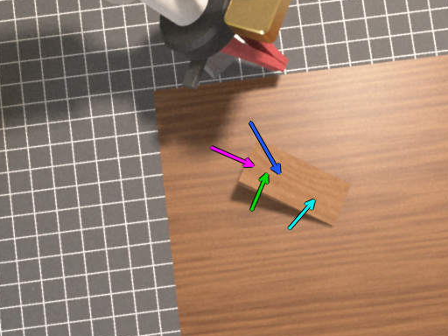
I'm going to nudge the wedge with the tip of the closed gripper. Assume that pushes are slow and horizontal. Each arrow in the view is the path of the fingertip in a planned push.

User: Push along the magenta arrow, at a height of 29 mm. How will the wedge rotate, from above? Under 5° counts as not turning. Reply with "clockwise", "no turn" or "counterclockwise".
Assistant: no turn
